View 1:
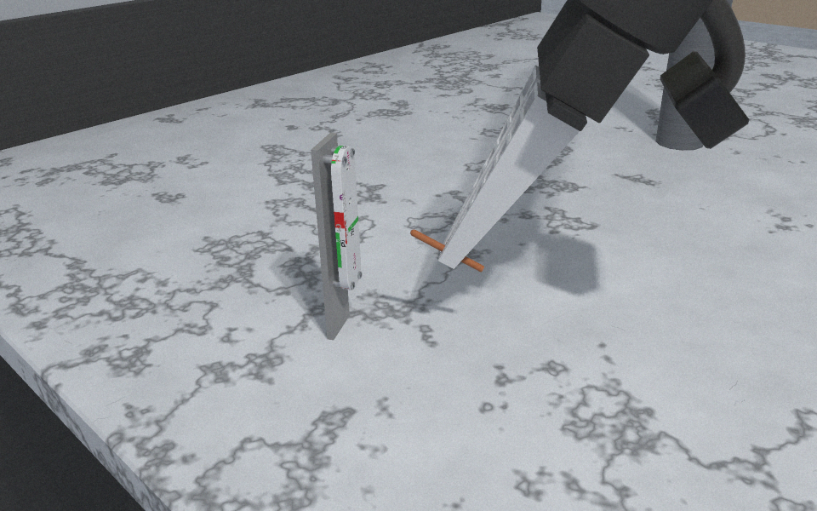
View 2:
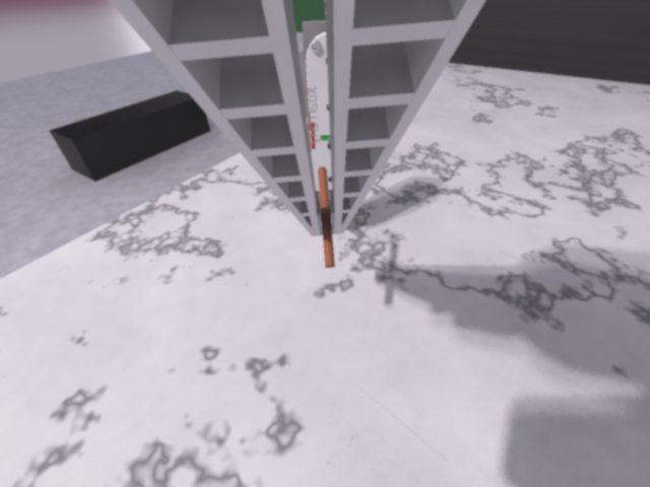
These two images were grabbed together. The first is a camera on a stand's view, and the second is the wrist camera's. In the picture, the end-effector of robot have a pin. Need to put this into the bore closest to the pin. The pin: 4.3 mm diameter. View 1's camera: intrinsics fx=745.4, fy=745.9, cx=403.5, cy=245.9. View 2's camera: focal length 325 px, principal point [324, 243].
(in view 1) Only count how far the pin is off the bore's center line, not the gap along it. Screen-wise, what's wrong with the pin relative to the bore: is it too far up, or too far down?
It's too far up on the screen.

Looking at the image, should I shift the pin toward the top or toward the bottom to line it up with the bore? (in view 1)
Shift it toward the bottom of the image.

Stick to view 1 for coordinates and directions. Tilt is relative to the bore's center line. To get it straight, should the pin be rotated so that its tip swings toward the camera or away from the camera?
Away from the camera

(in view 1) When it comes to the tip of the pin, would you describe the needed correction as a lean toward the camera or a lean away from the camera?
Away

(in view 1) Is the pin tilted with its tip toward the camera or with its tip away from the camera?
It's tilted 23° with its tip toward the camera.

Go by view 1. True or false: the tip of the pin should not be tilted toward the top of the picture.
True

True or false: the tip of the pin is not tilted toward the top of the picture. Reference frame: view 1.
False

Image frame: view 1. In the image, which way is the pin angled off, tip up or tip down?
Tip up

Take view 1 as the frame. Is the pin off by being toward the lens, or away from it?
Toward the lens, 3.6 mm.

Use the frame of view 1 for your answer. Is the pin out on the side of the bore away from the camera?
No

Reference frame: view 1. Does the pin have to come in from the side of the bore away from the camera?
No
